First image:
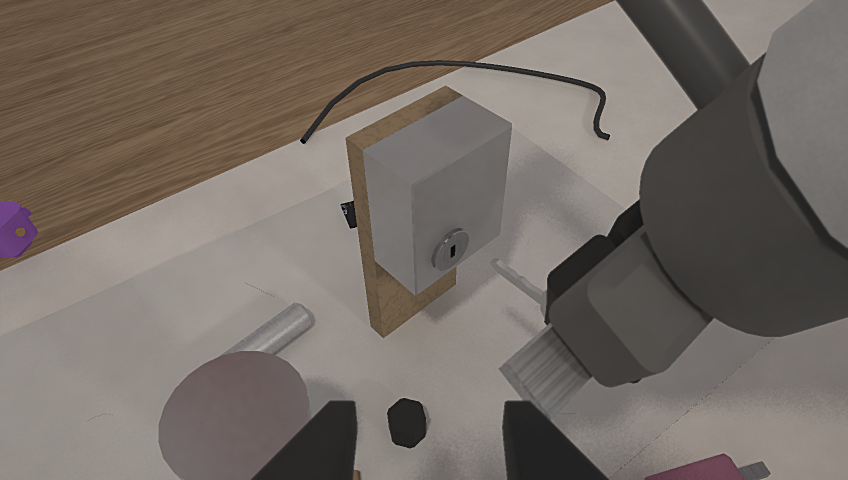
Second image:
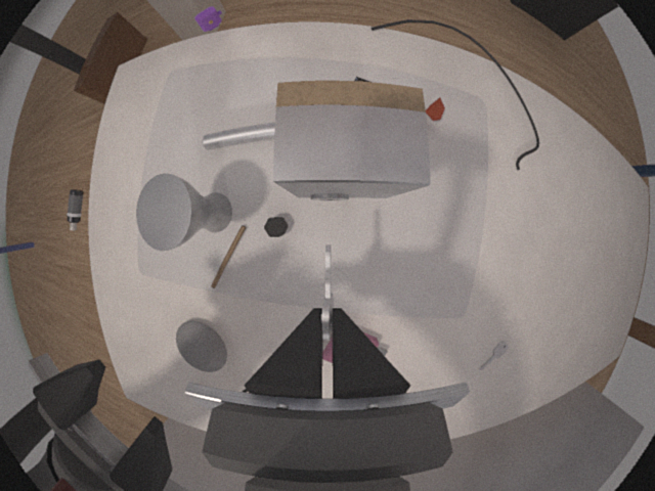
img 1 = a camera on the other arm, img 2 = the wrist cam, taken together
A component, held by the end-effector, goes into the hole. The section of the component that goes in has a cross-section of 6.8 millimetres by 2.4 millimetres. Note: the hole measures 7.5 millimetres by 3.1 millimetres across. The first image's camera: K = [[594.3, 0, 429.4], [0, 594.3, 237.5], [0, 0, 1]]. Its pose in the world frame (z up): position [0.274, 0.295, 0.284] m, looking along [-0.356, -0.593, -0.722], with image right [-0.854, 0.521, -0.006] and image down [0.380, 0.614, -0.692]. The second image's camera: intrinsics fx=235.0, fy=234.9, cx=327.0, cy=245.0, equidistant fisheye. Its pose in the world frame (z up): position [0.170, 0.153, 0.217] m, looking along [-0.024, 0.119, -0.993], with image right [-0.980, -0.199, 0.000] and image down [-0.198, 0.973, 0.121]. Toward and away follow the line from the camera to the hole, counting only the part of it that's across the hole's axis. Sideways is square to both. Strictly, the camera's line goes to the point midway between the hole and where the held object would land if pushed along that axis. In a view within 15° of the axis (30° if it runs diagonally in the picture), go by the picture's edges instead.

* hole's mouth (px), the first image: (452, 251)
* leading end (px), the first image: (492, 261)
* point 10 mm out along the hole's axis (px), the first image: (468, 263)
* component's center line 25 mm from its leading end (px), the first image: (538, 295)
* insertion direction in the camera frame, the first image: [-0.68, -0.53, 0.51]
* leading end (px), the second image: (328, 245)
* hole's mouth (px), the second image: (329, 199)
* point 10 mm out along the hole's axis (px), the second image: (329, 217)
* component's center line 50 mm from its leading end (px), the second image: (328, 333)
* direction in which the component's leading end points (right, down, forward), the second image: [0.00, -0.99, -0.12]
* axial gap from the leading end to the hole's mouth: 24 mm
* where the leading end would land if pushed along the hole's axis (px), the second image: (328, 197)
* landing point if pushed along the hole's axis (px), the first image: (451, 230)

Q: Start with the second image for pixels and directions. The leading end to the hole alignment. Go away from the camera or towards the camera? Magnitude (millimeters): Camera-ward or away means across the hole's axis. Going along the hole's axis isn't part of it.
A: away, 14 mm

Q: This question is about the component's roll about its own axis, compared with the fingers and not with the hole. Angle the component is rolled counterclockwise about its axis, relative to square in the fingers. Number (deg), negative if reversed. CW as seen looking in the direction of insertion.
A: +7

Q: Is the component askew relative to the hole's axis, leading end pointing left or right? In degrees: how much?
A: 0 deg

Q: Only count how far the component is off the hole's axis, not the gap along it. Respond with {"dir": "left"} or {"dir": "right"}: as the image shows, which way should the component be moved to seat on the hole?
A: {"dir": "right"}

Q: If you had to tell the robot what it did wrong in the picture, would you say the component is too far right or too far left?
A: I'd say it's too far left.

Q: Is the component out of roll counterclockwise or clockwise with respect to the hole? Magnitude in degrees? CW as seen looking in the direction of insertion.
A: counterclockwise, 7 deg
